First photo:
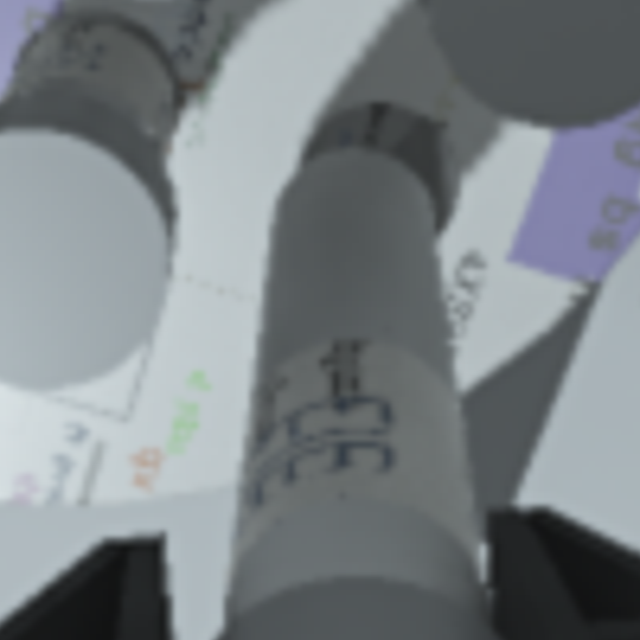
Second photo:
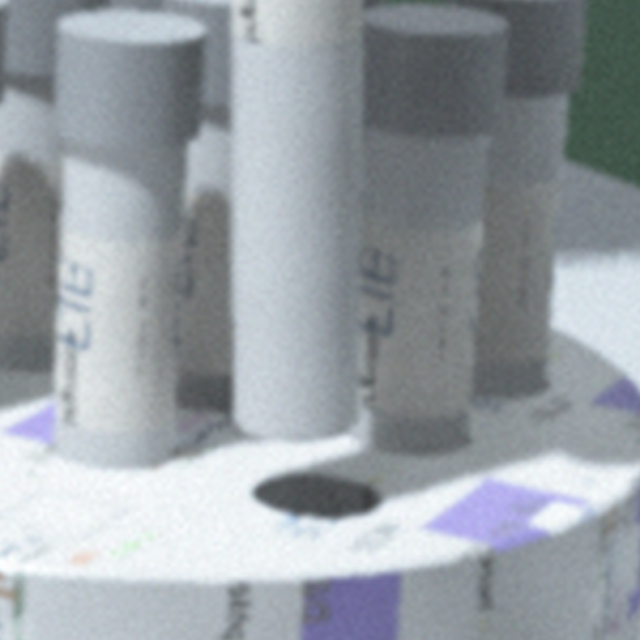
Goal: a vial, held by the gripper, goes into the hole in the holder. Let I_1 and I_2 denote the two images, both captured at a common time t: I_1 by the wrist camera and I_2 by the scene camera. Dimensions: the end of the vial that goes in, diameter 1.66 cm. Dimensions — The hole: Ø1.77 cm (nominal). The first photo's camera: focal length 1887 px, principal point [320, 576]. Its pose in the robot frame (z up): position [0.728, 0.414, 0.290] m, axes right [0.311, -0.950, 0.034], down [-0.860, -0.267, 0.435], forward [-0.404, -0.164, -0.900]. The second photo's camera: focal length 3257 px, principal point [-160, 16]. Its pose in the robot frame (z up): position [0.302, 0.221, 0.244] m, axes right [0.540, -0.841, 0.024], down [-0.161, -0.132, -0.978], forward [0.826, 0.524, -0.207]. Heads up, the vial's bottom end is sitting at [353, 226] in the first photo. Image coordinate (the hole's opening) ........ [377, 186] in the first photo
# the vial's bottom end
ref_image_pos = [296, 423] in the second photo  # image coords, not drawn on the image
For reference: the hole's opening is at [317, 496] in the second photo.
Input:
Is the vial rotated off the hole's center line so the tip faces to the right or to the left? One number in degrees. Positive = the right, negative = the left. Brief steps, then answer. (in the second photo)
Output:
Tip at [296, 423]
50 mm back along its center line: [297, 57]
If it were straight, that would be at [317, 54]
The difference has a component of 19.7 px to the left
At about 7.82 px/mm, that's 19.7 / 7.82 = 2.5 mm
Its tail end leans asin(2.5 / 50) = 3° that way, so its tip points to the right
Final answer: 3
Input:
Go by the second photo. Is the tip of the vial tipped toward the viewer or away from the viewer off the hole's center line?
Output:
away
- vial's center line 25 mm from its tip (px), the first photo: [353, 312]
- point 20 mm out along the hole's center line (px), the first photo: [390, 238]
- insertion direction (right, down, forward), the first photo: [-0.03, -0.44, 0.90]
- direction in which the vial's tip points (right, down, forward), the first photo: [0.01, -0.47, 0.88]
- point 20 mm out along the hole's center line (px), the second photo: [325, 352]
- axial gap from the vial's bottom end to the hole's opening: 10.4 mm
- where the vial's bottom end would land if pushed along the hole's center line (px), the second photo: [292, 497]
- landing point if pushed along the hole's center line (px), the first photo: [348, 200]
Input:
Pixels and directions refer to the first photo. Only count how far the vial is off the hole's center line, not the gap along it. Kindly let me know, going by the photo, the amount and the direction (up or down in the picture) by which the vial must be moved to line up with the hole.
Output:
Up, 1.4 mm
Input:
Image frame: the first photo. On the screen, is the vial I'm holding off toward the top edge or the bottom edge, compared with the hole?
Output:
bottom
